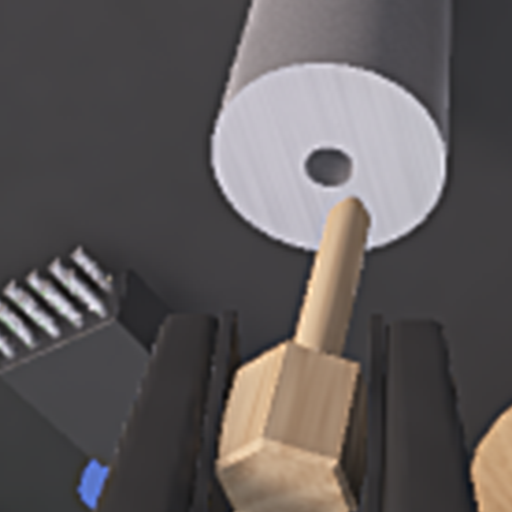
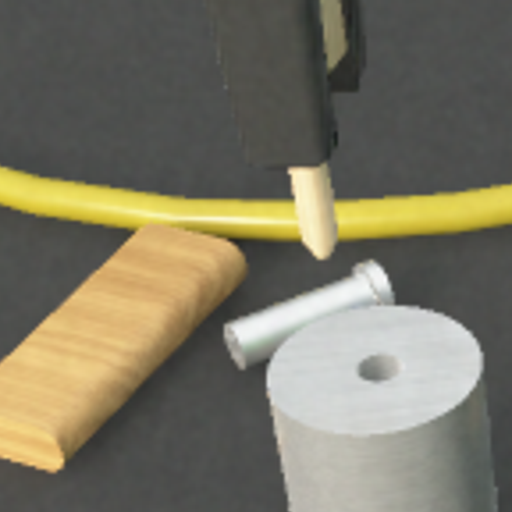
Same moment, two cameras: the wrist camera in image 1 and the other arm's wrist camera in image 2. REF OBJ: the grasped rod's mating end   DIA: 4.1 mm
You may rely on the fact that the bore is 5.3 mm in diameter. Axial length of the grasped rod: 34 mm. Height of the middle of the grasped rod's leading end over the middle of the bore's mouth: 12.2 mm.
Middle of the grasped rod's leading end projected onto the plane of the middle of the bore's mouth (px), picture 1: (363, 126)
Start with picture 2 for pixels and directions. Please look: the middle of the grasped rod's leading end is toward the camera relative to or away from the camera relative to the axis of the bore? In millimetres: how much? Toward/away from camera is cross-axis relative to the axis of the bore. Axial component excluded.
Away, 4.9 mm
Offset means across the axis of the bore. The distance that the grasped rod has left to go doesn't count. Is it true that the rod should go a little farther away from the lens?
No
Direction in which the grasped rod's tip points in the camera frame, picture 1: [0.18, -0.61, 0.77]
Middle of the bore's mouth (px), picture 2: (379, 367)
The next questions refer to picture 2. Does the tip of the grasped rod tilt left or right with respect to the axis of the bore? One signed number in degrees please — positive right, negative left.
0
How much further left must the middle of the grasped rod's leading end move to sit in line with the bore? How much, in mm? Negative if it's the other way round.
-4.4
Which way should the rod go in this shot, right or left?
It should go right.
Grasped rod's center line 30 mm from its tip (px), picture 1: (293, 450)
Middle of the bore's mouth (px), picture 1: (329, 167)
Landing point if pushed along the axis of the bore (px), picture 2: (337, 348)
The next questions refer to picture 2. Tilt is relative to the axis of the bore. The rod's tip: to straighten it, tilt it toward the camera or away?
Toward, by 4°.
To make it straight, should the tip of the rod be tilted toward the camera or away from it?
The tip should be tilted 4° toward the camera.
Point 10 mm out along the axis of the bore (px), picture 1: (319, 229)
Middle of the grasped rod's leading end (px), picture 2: (323, 254)
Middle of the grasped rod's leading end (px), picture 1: (353, 202)
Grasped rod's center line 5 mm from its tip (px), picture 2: (316, 215)
